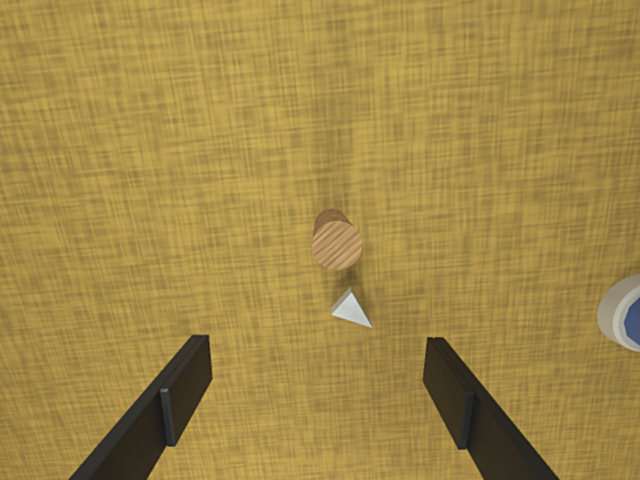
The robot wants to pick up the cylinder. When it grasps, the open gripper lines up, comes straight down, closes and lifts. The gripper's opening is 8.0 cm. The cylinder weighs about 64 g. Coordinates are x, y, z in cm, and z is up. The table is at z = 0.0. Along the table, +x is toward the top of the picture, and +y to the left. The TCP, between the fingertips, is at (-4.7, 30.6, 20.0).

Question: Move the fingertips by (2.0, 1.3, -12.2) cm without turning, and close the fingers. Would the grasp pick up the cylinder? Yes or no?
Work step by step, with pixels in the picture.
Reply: Open fingertips: (254, 239) and (352, 240)
Their height above the table: 7.9 cm
Way in: a finger hits the cylinder at (357, 235).
Answer: No
